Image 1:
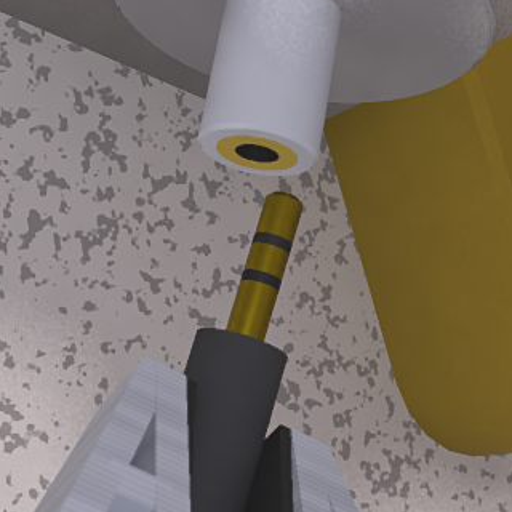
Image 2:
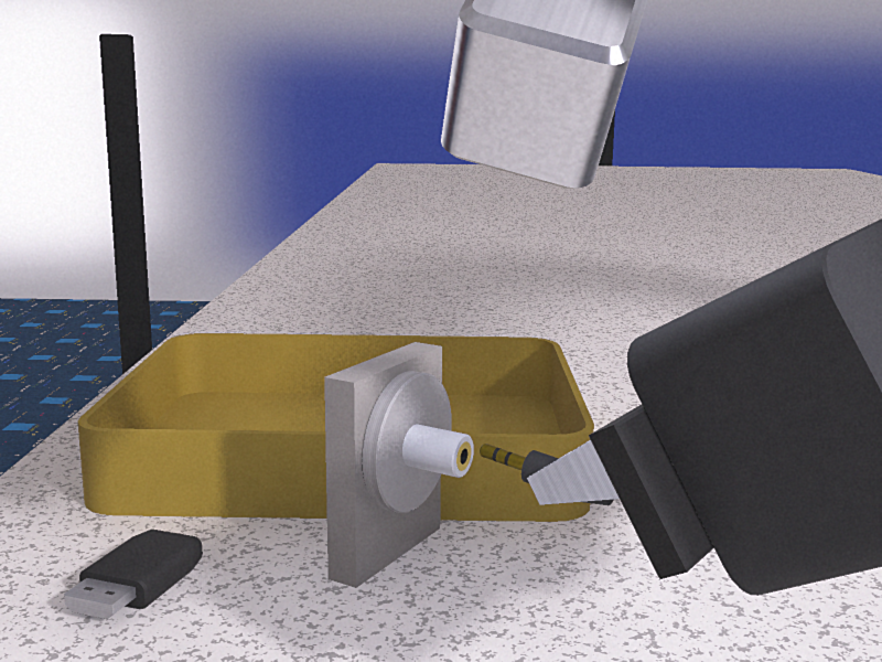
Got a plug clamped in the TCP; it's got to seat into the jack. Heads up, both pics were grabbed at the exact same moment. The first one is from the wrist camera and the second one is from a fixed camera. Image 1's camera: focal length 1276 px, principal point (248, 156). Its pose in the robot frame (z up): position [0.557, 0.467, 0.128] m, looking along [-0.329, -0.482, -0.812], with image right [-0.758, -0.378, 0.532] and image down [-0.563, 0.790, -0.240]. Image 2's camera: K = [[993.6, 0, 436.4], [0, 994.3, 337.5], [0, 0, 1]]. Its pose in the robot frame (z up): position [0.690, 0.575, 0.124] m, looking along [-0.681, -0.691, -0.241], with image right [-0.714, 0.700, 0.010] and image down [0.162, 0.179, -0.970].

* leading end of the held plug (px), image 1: (286, 196)
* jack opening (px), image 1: (257, 153)
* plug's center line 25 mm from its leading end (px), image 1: (204, 469)
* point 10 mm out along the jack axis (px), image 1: (237, 256)
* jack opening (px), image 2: (463, 456)
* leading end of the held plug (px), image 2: (482, 449)
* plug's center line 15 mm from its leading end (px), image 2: (533, 467)
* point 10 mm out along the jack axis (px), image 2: (498, 463)
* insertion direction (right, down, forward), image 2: [-0.86, -0.13, 0.49]
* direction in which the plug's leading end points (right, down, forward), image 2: [-0.81, -0.23, 0.53]
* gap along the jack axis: 4 mm
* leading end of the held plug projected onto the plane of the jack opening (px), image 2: (469, 446)
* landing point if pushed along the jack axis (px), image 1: (292, 159)

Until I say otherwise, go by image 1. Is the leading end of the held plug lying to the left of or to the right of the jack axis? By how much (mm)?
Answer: right, 3 mm

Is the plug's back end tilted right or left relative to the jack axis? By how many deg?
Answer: left, 6.3 degrees

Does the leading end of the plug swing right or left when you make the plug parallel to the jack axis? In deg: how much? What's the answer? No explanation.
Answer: left, 6.3 degrees

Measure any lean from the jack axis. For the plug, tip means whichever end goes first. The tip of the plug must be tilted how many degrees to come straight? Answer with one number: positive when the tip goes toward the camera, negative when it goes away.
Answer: -2.5°

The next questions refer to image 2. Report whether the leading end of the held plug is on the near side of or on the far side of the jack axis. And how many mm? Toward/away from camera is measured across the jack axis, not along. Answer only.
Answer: far side, 2 mm

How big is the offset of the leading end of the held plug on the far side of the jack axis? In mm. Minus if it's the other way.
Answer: 2
